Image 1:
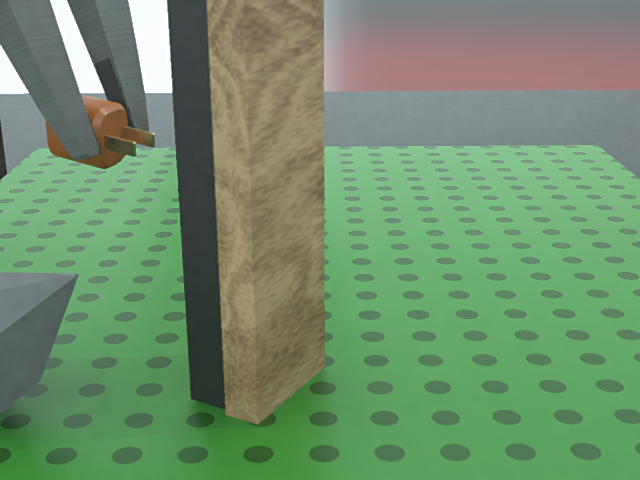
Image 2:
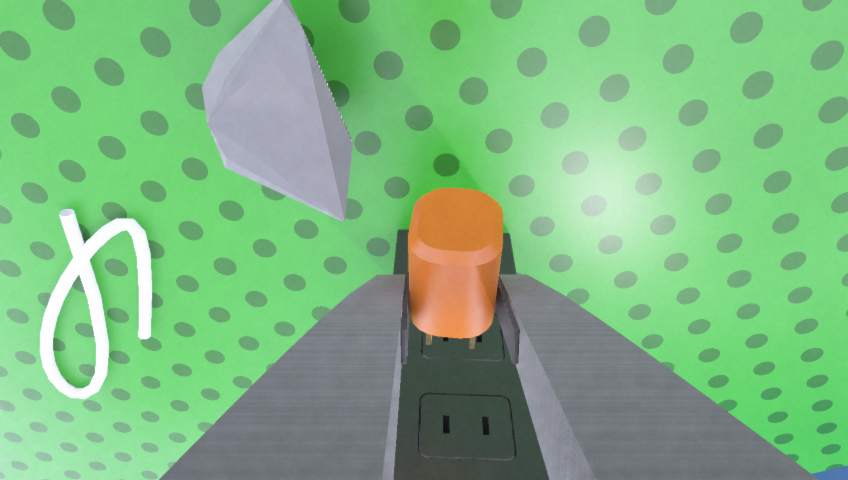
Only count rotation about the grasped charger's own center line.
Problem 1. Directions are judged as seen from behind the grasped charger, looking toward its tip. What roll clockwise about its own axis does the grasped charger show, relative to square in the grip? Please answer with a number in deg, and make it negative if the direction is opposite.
7
